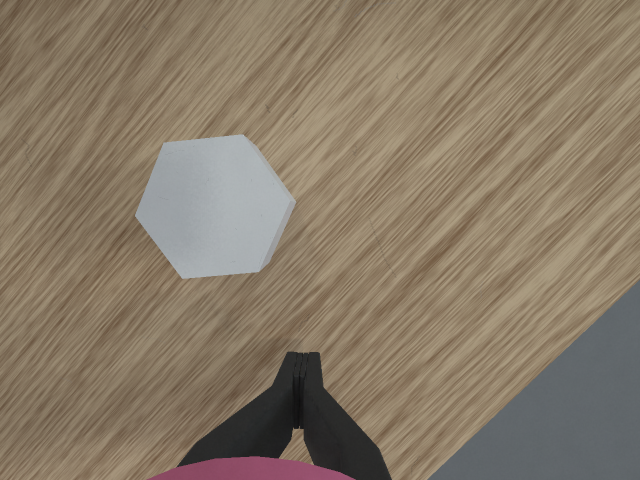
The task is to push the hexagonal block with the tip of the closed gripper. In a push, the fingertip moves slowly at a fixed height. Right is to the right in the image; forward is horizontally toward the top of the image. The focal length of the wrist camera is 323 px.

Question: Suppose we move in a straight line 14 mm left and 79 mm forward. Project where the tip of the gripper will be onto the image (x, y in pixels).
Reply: (266, 186)

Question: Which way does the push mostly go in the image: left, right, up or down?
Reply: up

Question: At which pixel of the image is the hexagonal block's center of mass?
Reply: (221, 208)

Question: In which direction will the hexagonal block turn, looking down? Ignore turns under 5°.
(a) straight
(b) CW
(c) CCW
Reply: c
